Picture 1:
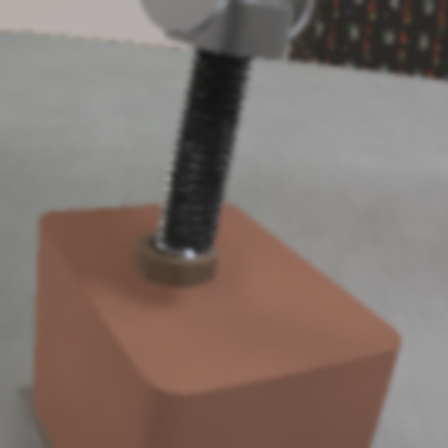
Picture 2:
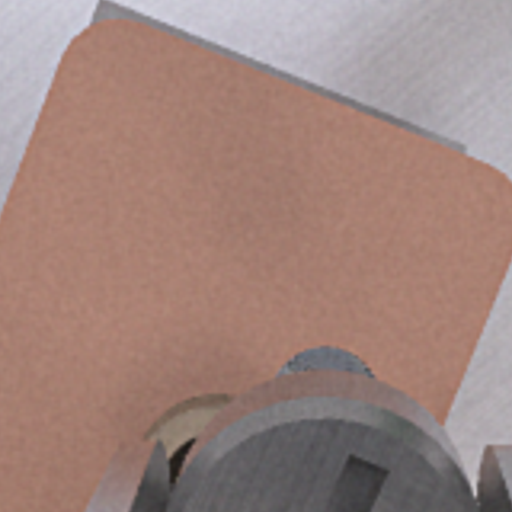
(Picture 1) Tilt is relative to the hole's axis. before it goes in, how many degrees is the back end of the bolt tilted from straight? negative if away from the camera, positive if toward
-4°
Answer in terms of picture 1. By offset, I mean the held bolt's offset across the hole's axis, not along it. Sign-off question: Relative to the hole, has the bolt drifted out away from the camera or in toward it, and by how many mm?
In toward the camera, 15.9 mm
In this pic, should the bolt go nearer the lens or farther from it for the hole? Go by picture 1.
Farther
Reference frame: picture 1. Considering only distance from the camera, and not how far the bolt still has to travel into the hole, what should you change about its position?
Move it farther from the camera
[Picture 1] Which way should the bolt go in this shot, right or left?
It should go left.
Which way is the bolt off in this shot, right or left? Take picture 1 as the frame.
It's off to the right.
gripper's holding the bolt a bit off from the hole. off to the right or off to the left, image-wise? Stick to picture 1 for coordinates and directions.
to the right
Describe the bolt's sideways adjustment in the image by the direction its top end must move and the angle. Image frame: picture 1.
Left, 5°
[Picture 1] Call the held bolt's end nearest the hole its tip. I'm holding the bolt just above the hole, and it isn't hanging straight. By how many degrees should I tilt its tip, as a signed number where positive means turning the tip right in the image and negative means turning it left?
5°
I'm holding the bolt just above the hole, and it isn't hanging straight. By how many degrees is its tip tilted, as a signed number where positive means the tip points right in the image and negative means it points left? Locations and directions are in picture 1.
-5°
